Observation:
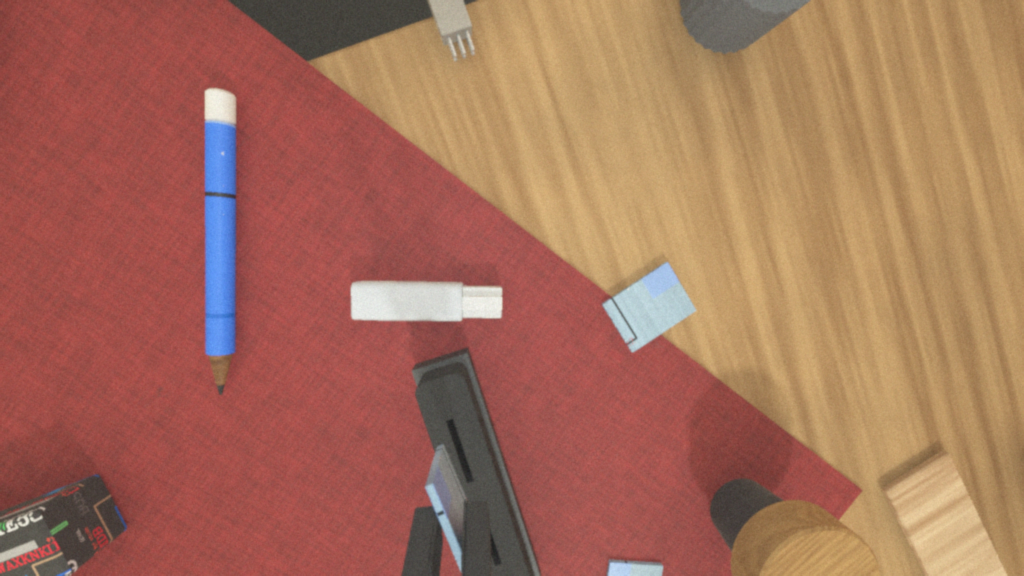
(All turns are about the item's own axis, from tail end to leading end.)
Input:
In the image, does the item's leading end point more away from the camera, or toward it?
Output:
Away
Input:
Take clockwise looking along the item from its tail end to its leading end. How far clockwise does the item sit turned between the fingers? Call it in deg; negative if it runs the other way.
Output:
-20
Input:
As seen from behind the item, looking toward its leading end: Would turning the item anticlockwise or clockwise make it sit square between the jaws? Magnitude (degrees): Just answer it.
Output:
20 deg clockwise
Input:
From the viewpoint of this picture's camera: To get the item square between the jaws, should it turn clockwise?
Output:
Yes
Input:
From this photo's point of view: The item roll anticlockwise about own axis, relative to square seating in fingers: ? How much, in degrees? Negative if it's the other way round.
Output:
20
